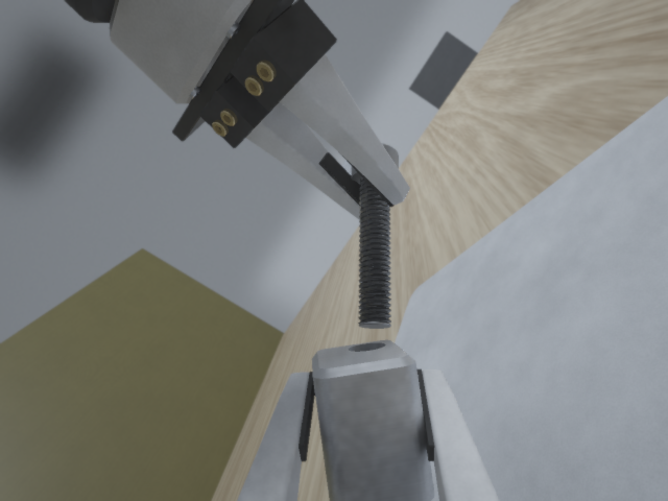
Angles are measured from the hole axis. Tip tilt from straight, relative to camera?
16° toward the camera.
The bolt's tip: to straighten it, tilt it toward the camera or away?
Away, by 16°.
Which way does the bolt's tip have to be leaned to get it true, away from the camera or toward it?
Away
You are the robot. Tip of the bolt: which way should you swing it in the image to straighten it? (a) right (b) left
a
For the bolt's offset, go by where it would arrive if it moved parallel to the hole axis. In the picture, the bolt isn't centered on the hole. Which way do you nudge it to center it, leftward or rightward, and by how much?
Leftward, 3.7 mm
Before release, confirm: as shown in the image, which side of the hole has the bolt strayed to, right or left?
Right
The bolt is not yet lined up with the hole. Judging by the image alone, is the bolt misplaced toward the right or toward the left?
Toward the right
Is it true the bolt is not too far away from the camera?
No
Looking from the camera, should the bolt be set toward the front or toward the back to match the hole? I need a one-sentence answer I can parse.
It should be set toward the front.
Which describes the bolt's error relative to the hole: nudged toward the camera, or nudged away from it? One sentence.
It's nudged away from the camera.
